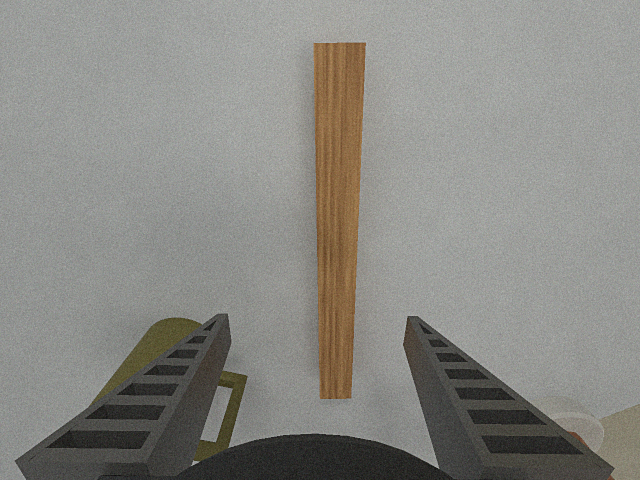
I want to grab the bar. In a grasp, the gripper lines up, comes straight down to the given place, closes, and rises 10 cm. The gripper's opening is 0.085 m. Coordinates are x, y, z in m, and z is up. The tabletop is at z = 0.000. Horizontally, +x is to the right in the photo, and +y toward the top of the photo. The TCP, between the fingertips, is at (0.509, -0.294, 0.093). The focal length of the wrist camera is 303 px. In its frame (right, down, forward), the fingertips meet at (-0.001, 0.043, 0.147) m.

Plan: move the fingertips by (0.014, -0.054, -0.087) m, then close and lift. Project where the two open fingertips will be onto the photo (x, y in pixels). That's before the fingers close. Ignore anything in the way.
(283, 310) and (387, 311)

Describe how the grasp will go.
It's held firmly, and lifts cleanly.

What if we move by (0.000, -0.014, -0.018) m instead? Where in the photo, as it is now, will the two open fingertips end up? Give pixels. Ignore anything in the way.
(241, 326) and (394, 328)

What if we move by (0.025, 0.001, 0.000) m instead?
(281, 326) and (457, 328)

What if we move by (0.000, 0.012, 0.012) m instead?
(218, 324) and (415, 327)

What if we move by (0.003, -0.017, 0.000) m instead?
(240, 354) and (407, 356)
